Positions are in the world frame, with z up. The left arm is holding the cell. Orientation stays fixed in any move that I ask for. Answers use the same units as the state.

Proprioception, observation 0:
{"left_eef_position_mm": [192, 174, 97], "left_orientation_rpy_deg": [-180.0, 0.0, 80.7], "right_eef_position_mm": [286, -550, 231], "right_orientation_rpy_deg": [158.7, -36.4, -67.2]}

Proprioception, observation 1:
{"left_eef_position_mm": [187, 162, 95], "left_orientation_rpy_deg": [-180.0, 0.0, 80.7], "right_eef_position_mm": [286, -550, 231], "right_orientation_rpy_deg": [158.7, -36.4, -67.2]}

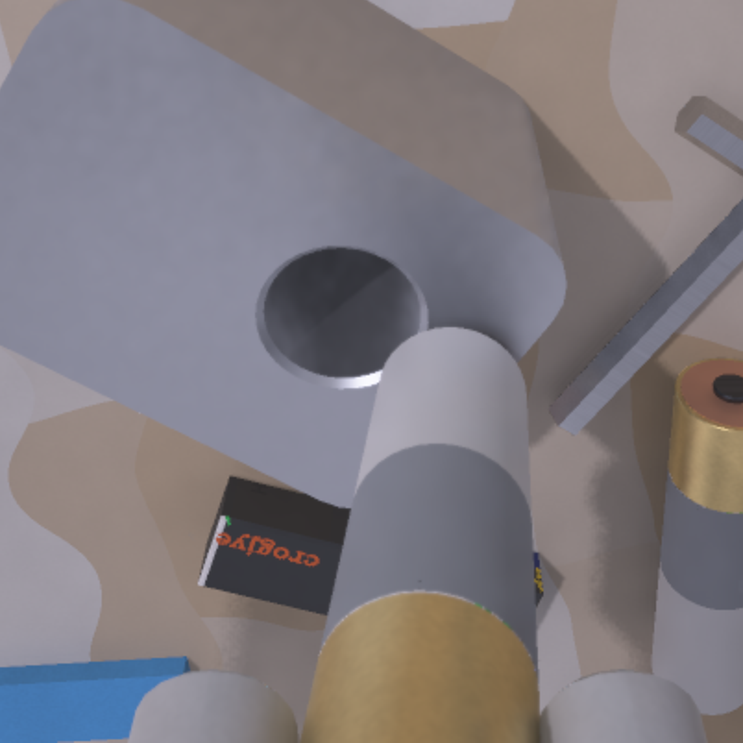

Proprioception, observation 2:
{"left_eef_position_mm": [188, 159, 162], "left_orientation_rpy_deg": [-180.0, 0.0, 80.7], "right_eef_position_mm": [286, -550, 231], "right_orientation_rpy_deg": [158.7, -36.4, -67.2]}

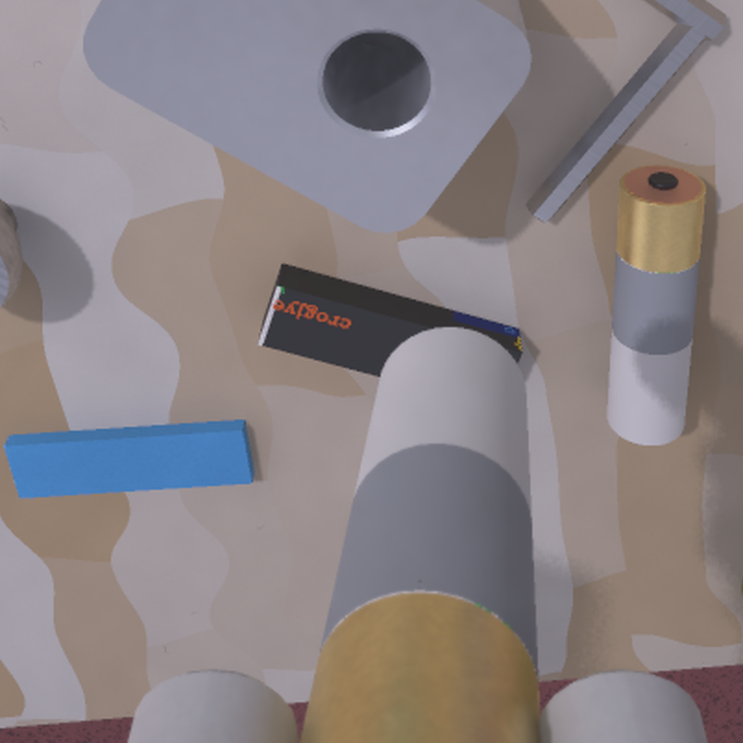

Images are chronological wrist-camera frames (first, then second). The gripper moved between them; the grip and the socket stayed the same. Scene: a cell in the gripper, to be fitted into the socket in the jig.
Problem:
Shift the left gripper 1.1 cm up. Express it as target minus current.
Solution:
[0, 0, 11]
